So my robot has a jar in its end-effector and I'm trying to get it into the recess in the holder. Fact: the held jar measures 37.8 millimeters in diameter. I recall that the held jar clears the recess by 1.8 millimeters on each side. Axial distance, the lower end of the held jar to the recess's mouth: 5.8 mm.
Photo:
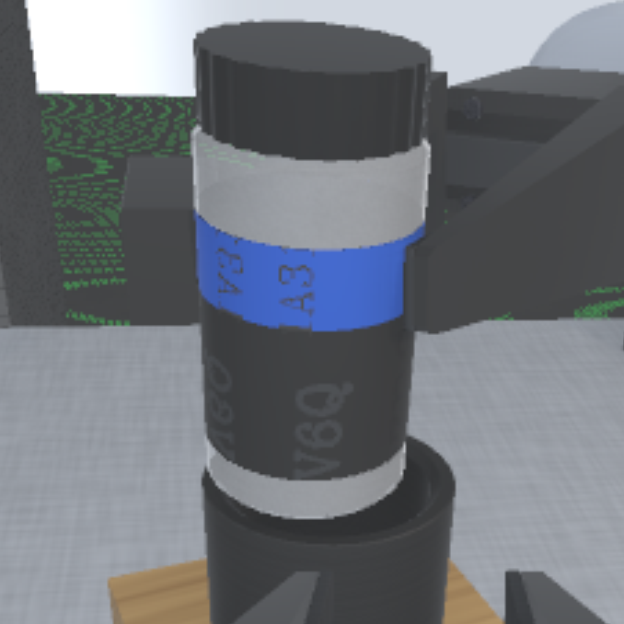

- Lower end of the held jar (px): (306, 468)
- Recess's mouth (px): (330, 475)
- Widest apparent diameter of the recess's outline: 203 px
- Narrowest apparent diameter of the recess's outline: 102 px
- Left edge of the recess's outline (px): (227, 474)
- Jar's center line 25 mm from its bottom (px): (308, 352)
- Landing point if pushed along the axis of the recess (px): (306, 494)
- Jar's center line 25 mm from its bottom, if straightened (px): (306, 348)
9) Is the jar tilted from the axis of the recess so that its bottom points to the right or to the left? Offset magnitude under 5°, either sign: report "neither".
neither
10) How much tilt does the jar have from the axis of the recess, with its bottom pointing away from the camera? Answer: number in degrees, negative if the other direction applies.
3
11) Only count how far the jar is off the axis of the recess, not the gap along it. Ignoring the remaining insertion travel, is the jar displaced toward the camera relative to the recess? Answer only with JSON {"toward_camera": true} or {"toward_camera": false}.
{"toward_camera": true}
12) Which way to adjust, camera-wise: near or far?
Far.
